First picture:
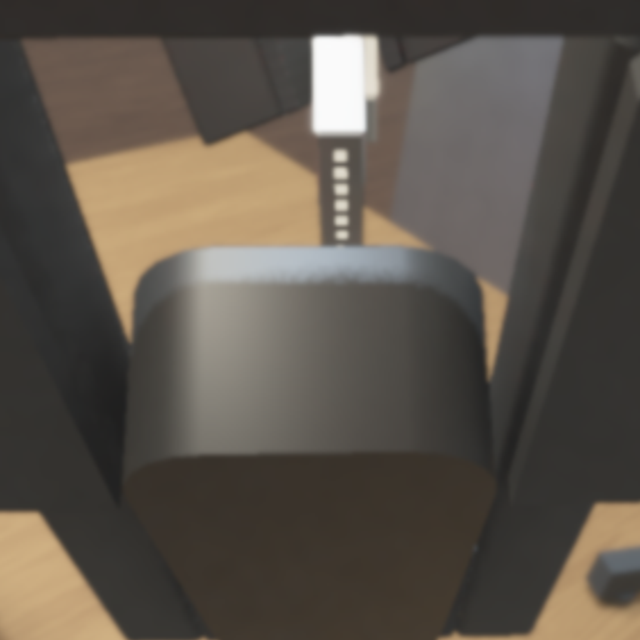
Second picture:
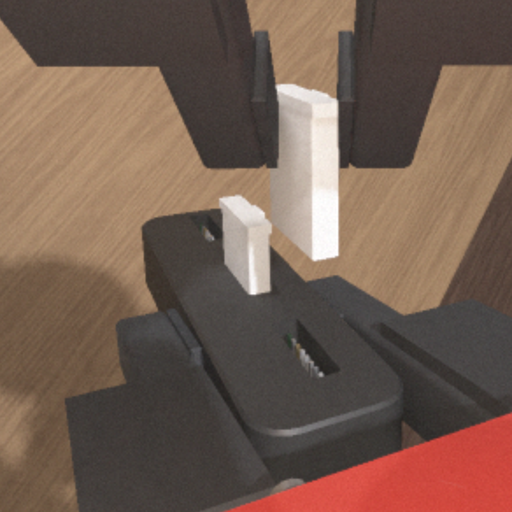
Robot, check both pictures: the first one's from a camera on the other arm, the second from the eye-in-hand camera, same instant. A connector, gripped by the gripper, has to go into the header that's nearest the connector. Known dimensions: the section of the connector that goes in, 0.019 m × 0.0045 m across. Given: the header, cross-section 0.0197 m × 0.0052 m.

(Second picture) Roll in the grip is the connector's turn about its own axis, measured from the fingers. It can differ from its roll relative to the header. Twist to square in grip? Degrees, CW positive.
+25°
